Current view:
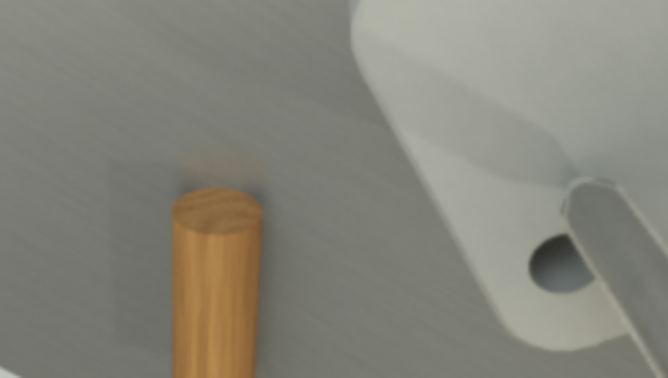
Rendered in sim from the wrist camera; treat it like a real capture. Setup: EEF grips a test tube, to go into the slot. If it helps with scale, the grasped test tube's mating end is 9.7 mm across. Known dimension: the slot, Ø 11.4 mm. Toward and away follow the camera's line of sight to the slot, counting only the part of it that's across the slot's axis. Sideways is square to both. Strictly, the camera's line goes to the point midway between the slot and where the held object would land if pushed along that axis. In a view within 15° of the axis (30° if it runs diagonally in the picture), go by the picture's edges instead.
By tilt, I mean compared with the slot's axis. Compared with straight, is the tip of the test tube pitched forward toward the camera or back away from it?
The tip is pitched back away from the camera.

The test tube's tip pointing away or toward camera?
away

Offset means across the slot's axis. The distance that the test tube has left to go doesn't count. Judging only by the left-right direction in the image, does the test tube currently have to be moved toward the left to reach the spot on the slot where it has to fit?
Yes

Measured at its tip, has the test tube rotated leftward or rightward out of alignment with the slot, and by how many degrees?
Leftward, 7°

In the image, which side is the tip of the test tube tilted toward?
Left

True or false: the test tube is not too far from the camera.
True
